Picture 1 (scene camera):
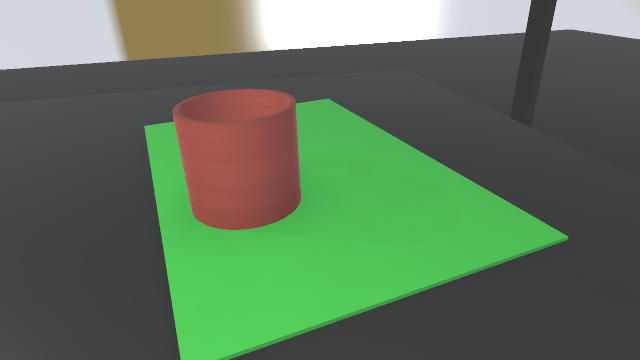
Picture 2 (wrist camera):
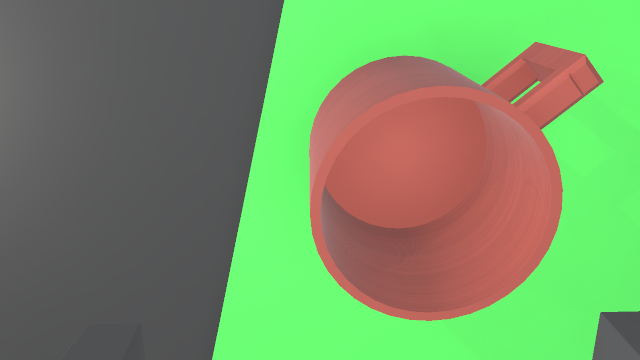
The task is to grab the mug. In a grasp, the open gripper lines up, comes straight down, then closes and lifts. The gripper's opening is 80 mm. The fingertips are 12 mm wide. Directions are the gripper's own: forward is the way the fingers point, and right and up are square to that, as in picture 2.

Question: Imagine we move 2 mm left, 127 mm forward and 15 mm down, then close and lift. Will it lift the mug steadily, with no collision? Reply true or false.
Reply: true

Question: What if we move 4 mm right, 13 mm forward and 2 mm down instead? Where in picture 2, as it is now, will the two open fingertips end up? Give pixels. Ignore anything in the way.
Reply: (181, 319) and (580, 310)

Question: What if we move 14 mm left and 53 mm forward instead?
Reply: (148, 229) and (448, 223)

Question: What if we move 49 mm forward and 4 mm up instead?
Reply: (195, 221) and (505, 214)
